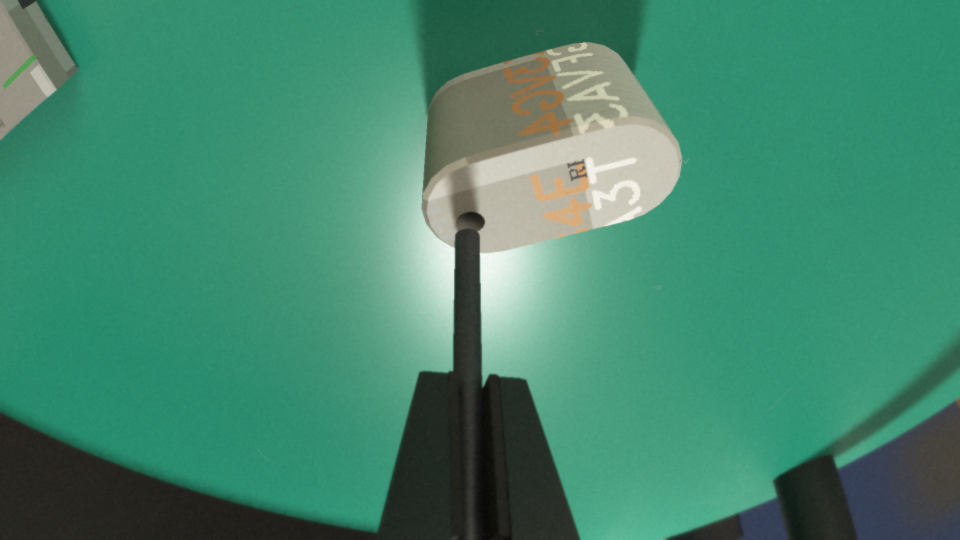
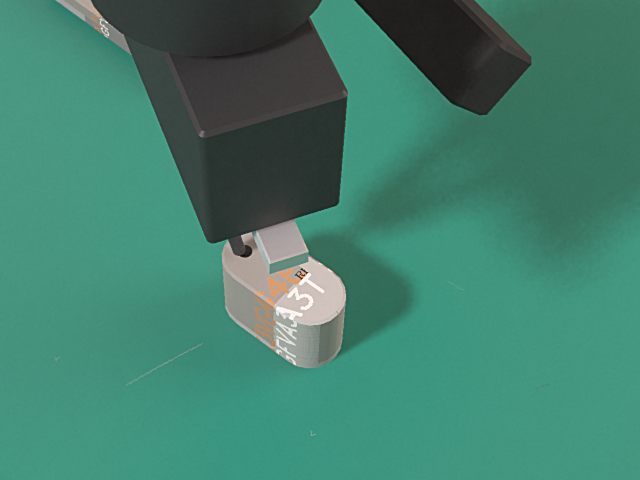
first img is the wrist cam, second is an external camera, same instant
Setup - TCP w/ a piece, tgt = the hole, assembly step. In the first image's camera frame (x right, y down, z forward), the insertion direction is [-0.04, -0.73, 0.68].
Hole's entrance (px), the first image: (470, 222)
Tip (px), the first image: (467, 236)
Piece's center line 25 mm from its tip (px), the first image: (467, 370)
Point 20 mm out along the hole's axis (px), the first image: (475, 314)
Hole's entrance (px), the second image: (244, 251)
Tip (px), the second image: (239, 250)
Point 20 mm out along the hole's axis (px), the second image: (243, 218)
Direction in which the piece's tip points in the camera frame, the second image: [0.13, 0.48, 0.87]
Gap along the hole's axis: 2 mm
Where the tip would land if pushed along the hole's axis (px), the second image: (239, 252)
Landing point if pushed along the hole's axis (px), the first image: (467, 230)

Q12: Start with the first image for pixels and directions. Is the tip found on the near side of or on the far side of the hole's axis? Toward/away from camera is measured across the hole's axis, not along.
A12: Far side

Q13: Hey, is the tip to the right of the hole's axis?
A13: No

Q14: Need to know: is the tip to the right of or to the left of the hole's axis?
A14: Left

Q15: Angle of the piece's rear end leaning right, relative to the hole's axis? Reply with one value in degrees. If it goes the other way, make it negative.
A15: -2

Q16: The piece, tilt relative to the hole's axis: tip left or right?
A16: Right

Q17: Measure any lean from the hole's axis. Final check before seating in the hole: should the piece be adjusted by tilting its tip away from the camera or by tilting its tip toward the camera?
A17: It should be adjusted by tilting its tip 9° away from the camera.

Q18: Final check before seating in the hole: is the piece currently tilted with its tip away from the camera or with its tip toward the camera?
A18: It is tilted with its tip 9° toward the camera.

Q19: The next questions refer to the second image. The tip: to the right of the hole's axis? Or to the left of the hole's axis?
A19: Left

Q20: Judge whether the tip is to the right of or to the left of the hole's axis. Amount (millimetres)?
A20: 2 mm left

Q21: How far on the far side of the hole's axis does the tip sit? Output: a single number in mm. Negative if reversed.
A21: 0

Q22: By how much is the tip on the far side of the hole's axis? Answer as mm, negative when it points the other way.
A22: 0

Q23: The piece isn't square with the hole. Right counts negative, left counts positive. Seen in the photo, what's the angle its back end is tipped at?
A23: 9°
